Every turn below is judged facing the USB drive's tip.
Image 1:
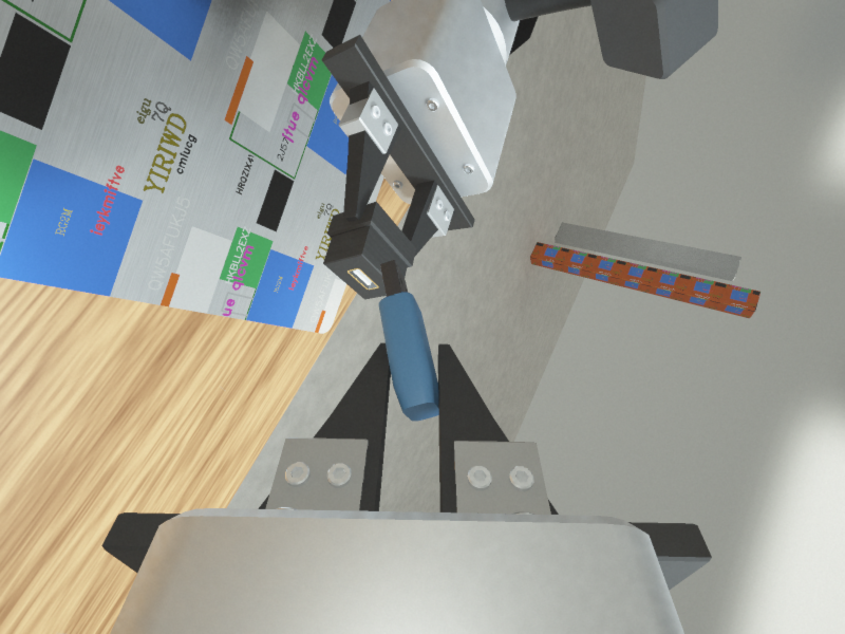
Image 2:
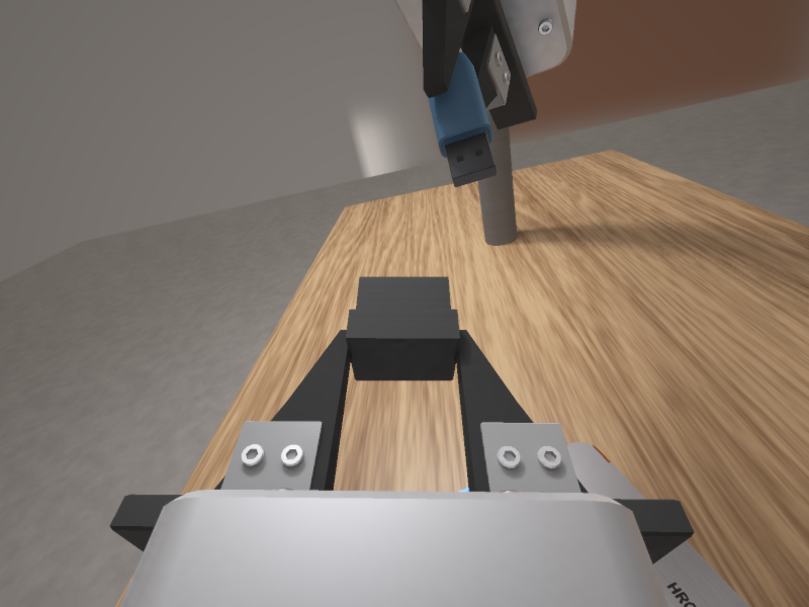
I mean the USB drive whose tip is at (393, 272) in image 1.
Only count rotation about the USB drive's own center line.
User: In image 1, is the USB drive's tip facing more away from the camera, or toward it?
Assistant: Away

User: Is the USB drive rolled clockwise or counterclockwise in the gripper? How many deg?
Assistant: 13 degrees clockwise

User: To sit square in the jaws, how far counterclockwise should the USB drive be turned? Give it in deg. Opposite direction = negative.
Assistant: +13
